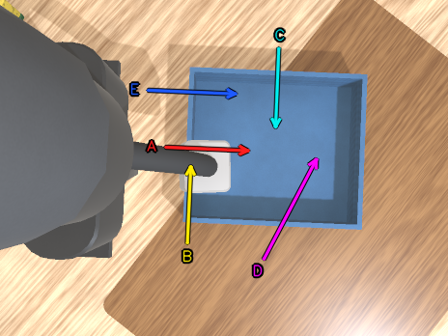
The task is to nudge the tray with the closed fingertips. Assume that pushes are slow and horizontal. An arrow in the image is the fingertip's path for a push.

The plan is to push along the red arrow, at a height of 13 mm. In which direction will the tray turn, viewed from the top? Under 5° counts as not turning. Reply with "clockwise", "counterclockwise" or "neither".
neither
